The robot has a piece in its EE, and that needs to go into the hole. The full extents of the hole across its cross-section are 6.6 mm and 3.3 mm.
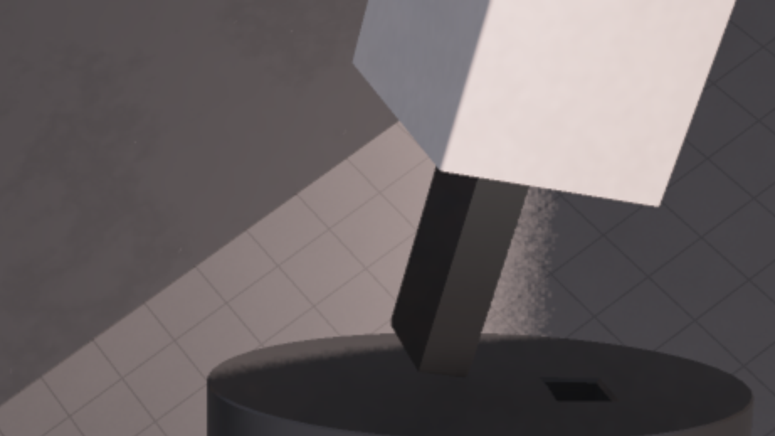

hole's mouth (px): (578, 389)
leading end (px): (426, 351)
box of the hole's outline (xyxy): [544, 378, 615, 400]
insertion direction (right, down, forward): [-0.01, 0.97, 0.25]
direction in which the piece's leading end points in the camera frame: [-0.23, 0.85, 0.47]
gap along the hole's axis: 2.6 mm
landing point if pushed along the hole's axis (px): (425, 394)
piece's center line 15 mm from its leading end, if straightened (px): (434, 94)

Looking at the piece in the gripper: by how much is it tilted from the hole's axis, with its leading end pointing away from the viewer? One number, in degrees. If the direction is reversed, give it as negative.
12.3

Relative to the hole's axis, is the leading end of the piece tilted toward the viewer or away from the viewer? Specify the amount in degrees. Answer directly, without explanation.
away, 12.3°

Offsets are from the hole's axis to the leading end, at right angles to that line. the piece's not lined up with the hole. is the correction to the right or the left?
to the right

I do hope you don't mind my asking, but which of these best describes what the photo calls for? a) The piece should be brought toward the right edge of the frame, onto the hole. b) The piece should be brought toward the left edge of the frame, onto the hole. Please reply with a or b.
a

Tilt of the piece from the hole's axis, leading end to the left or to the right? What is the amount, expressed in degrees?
left, 14.9°

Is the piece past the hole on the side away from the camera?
No

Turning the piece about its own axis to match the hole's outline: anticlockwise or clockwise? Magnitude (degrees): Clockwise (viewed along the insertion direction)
clockwise, 15.5°

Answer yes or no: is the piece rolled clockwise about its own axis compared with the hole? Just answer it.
no
